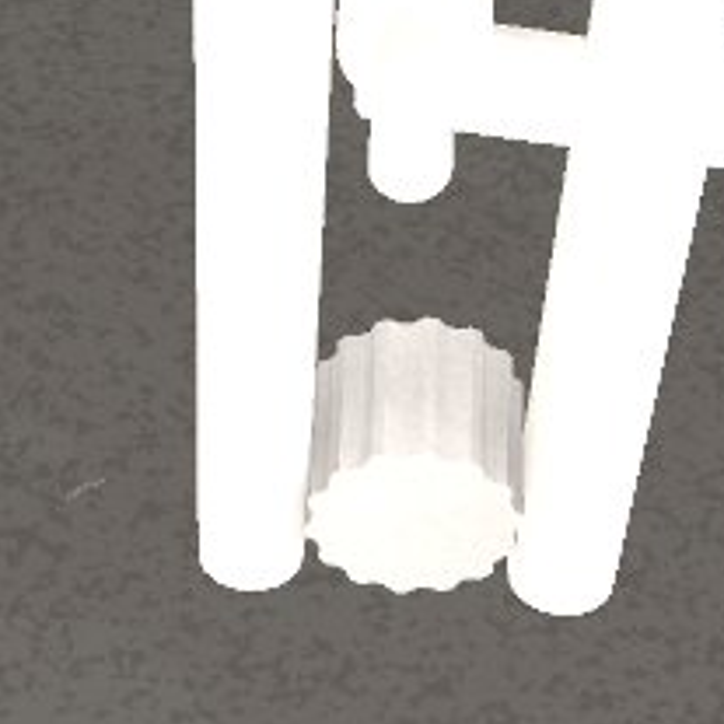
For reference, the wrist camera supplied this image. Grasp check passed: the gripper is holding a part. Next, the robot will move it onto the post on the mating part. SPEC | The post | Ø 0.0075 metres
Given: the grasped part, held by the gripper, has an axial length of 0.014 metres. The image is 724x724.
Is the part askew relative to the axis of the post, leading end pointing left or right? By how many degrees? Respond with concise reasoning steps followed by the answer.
Leading end at (416, 392)
10 mm back along its center line: (414, 487)
If it were straight, that would be at (414, 476)
The difference has a component of 0.0 px right
At about 12.84 px/mm, that's 0.0 / 12.84 = 0.0 mm
Its rear end leans asin(0.0 / 10) = 0° that way
So: 0°

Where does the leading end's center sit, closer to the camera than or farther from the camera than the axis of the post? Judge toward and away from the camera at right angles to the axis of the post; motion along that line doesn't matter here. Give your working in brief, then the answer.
Leading end at (416, 392), post at (410, 166)
Gap along the axis ≈ 28.4 mm
Pushed straight on, it lands at (421, 188)
Its miss has a component of 21.6 px farther from the camera
Scale that way ≈ 9.57 px/mm
Offset = 21.6 / 9.57 = 2.3 mm
So: Farther

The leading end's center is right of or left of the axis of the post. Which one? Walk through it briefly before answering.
Leading end at (416, 392), post at (410, 166)
Gap along the axis ≈ 28.4 mm
Pushed straight on, it lands at (421, 188)
Its miss has a component of 12.2 px right
Scale that way ≈ 11.18 px/mm
Offset = 12.2 / 11.18 = 1.1 mm
So: Right

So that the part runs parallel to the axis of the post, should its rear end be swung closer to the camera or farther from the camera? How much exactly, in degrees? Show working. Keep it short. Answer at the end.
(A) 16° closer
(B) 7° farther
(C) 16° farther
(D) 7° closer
Leading end at (416, 392)
10 mm back along its center line: (414, 487)
If it were straight, that would be at (414, 476)
The difference has a component of 11.9 px farther from the camera
At about 9.55 px/mm, that's 11.9 / 9.55 = 1.2 mm
Its rear end leans asin(1.2 / 10) = 7° that way, so its leading end points closer to the camera
So: D

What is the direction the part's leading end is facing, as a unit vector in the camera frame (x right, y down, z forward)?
[0.06, -0.83, 0.55]

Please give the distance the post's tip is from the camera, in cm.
19.0 cm

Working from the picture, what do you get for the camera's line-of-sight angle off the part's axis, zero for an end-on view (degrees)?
47

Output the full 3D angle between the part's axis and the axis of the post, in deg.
7
